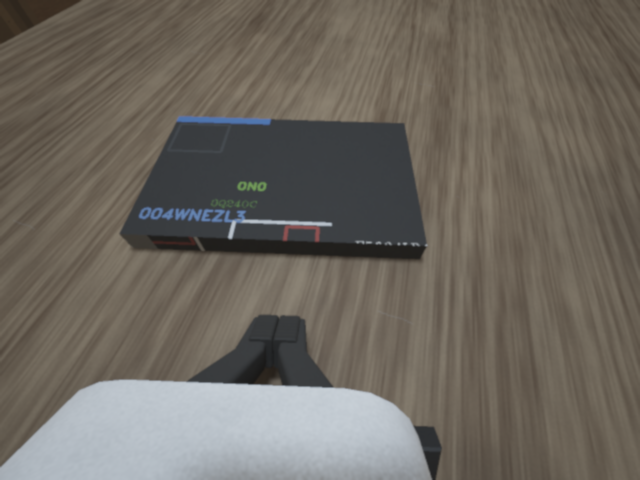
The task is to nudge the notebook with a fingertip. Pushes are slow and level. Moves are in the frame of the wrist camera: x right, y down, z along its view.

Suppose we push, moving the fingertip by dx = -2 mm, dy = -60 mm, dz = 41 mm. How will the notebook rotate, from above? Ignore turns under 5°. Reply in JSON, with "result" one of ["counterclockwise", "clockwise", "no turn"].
{"result": "no turn"}

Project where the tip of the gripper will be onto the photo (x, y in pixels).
(286, 193)

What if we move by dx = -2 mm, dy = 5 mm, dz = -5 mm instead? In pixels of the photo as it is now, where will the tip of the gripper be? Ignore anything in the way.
(272, 345)
